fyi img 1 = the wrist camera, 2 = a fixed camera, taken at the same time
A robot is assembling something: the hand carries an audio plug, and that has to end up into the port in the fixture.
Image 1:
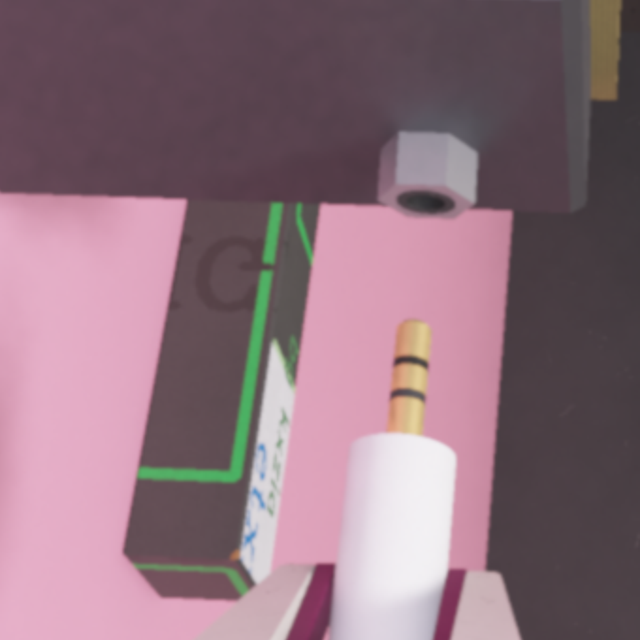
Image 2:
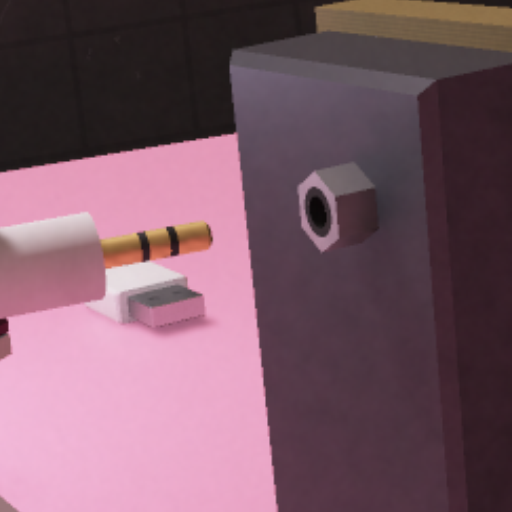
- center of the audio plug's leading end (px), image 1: [414, 324]
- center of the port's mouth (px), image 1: [426, 202]
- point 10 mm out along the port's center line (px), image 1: [420, 296]
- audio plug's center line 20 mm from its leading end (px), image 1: [396, 513]
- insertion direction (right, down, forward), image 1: [0.05, -0.99, 0.15]
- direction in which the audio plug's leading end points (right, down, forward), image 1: [0.05, -0.95, 0.32]
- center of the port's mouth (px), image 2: [318, 212]
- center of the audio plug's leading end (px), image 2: [209, 234]
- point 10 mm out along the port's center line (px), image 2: [244, 229]
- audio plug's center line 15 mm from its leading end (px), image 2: [85, 257]
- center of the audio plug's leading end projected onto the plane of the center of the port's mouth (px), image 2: [310, 210]
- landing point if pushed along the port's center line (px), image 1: [422, 194]

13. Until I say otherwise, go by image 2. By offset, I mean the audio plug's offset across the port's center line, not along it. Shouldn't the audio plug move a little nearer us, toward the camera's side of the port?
Yes

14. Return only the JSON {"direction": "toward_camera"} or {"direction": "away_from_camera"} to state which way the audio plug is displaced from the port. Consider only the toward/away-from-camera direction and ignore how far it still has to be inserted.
{"direction": "away_from_camera"}

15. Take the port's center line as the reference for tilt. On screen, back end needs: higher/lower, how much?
Lower, 3°

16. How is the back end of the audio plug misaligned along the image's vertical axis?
Tilted up

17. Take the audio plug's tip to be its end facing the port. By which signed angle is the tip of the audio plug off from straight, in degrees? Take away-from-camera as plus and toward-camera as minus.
-10°

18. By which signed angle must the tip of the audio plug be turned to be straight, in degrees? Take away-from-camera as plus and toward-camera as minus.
+10°

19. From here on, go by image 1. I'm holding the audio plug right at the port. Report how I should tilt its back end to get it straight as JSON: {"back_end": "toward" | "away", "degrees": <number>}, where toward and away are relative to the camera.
{"back_end": "away", "degrees": 10}

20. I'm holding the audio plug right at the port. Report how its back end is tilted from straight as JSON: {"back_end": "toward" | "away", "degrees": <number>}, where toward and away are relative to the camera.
{"back_end": "toward", "degrees": 10}

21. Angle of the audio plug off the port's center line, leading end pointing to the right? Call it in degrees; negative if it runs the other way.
1

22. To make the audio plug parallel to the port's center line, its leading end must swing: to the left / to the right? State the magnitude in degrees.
1° left
